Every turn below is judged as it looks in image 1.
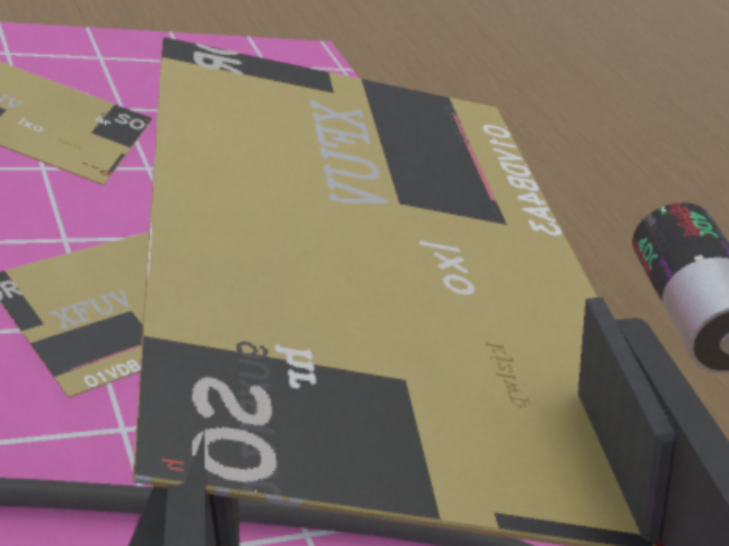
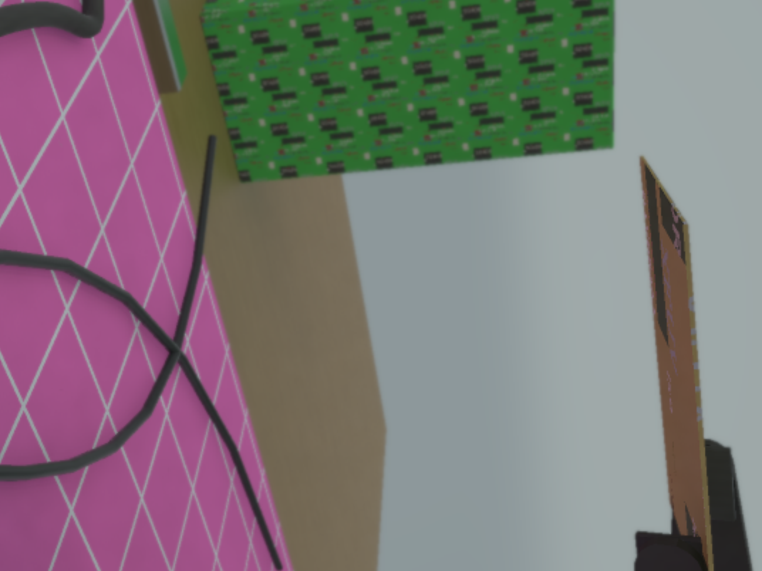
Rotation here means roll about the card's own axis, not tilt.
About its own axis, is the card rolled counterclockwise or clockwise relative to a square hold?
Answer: Clockwise
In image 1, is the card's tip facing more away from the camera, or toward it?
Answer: Away
